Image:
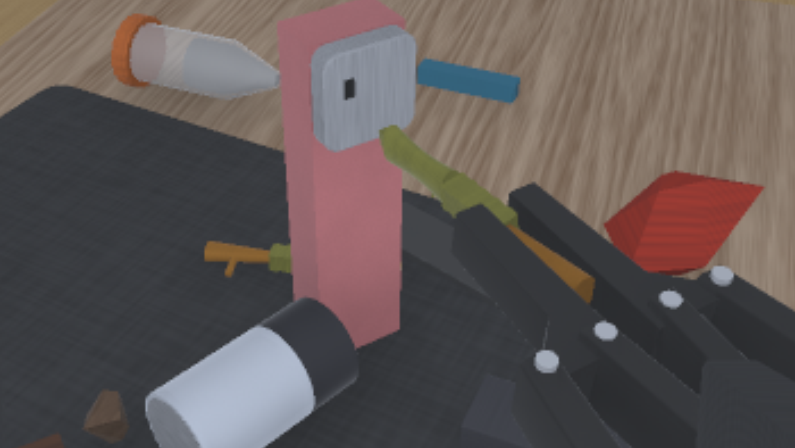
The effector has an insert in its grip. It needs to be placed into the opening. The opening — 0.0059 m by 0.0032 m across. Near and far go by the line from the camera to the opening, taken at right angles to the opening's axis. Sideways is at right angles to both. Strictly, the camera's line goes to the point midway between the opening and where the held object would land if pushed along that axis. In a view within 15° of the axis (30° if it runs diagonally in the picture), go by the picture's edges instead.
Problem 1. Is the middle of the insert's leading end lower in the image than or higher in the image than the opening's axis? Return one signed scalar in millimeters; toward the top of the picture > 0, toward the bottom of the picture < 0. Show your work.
Tip at (383, 136), opening at (349, 89)
Gap along the axis ≈ 21.2 mm
Pushed straight in, it lands at (342, 101)
Its miss has a component of 13.9 px toward the bottom of the picture
Scale that way ≈ 3.53 px/mm
Offset = 13.9 / 3.53 = 3.9 mm
Answer: -3.9

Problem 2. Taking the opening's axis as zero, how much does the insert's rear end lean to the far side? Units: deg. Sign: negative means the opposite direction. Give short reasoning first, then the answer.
If it were straight, the insert would be seen about 45° from end-on
It's seen about 47° from end-on
Its rear end leans 47 - 45 = 2° to the far side, so its tip points to the near side
Answer: +2

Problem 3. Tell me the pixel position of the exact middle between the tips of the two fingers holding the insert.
(493, 217)

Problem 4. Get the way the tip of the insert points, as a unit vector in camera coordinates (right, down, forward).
[-0.55, -0.47, 0.69]
